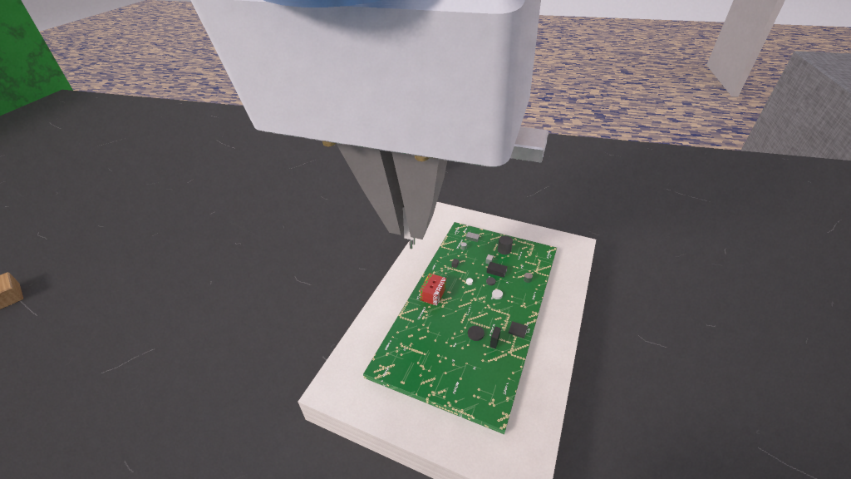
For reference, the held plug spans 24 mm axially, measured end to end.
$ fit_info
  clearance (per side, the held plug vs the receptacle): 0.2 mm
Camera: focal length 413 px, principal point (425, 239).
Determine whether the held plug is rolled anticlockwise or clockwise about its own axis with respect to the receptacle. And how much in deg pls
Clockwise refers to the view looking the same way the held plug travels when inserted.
Hard to tell from this view: probably between 21° clockwise and 12° anticlockwise. I'd look again from closer, or from another side.
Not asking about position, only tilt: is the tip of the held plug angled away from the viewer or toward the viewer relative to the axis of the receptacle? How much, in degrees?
Can't tell exactly from this view: probably between 26° toward and 7° away. A closer look or another angle would help.
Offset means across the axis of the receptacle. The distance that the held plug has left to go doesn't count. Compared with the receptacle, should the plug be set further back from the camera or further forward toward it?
Further forward
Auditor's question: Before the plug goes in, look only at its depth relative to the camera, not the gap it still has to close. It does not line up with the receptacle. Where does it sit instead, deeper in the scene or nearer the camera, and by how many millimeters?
Deeper in the scene, 4 mm
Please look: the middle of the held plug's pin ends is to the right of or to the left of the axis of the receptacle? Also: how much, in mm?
10 mm left
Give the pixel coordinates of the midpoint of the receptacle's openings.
(433, 284)
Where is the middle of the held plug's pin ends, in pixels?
(412, 246)
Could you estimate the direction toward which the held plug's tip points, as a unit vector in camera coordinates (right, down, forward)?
[0.01, 0.82, 0.57]
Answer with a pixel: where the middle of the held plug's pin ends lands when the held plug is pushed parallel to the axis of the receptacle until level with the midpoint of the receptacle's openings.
(414, 279)
